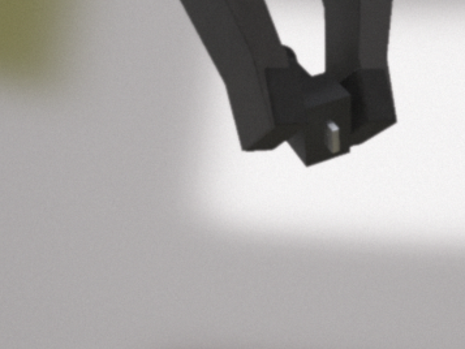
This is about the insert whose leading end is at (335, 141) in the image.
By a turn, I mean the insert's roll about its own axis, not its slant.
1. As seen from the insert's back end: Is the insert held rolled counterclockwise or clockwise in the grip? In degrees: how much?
Clockwise, 17°

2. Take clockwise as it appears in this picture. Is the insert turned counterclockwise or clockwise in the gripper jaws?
Counterclockwise

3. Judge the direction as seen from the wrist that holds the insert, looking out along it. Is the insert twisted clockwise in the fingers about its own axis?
Yes
